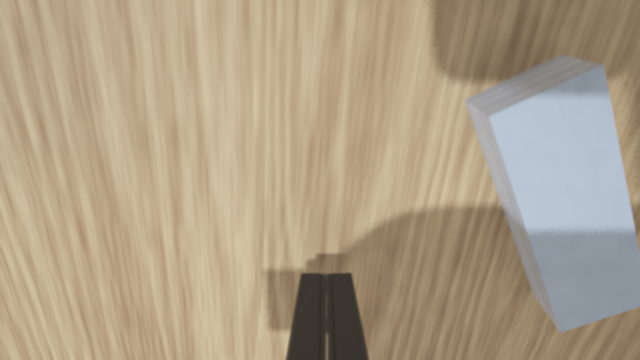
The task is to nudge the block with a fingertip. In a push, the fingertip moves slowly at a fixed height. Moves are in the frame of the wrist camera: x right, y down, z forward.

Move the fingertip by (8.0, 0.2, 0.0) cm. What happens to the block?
It slides, and turns counterclockwise by about 35° (seen from above).

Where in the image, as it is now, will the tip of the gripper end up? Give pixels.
(636, 298)

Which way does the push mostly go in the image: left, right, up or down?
right

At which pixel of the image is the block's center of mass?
(560, 205)

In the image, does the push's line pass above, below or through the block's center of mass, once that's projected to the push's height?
Below it

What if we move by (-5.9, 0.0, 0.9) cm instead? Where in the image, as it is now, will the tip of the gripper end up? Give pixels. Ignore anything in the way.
(113, 281)

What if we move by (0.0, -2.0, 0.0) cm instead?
(326, 210)

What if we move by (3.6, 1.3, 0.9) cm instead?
(453, 328)
